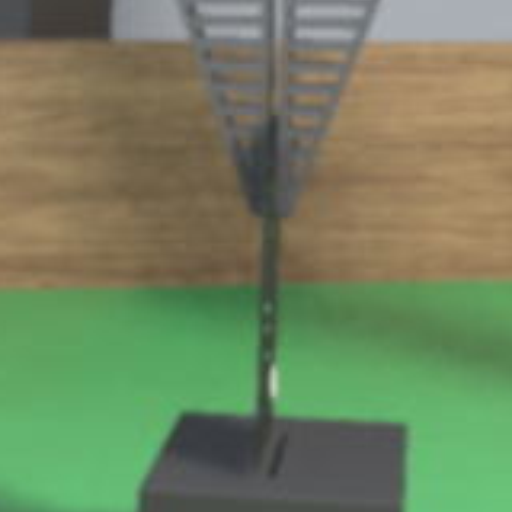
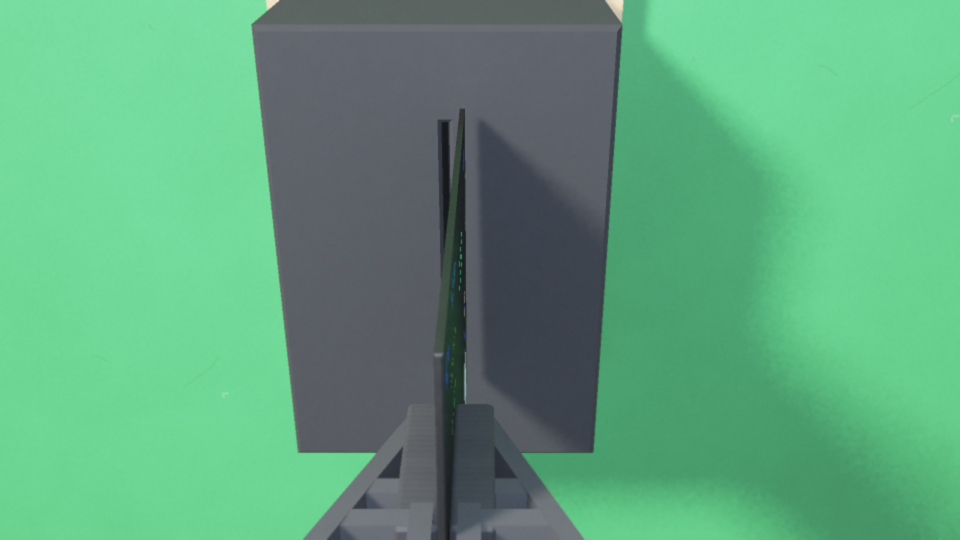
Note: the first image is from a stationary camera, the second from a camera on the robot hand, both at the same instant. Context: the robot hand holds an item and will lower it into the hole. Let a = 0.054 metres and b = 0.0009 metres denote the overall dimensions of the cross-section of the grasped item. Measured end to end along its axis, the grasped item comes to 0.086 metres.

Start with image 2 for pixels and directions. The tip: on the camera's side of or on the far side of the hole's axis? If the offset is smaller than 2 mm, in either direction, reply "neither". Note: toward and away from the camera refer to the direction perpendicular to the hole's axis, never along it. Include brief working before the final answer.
Image 2: tip at x=463, y=248, hole at x=447, y=259
Image 1: tip at x=264, y=444, hole at x=277, y=453
Let g be the gap along the axis, d the offset away from image 2's camera, and s the offset to the right in image 2
s ≈ 2.9 mm
In image 2 it looks -2.3 mm out along the axis: 0.43 g + 0.9 d - 0.02 s = -2.3
In image 1 it looks 2.1 mm out along the axis: 0.97 g + 0.23 d + 0.03 s = 2.1
Solving: g = 3.0 mm, d = -3.9 mm
Answer: Camera's side

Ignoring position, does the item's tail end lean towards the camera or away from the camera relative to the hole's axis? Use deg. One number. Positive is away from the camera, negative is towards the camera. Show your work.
If it were straight, the item would be seen about 25° from end-on
It's seen about 24° from end-on
Its tail end leans 25 - 24 = 1° towards the camera, so its tip points away from the camera
Answer: -1
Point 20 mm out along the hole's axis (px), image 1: x=279, y=378
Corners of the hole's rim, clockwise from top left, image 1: x=281, y=431, x=286, y=431, x=272, y=477, x=266, y=476
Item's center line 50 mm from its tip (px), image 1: x=270, y=254
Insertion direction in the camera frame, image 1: [-0.01, 0.99, 0.11]
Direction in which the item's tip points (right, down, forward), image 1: [-0.02, 0.99, 0.13]
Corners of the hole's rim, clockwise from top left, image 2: x=441, y=127, x=449, y=127, x=453, y=374, x=446, y=374
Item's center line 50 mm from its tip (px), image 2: x=454, y=392
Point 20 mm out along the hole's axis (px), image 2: x=443, y=308
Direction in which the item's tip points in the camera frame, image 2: [0.01, -0.42, 0.91]
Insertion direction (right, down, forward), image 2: [0.00, -0.44, 0.90]
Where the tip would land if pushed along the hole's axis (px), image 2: x=463, y=241
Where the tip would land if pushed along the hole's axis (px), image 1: x=264, y=455
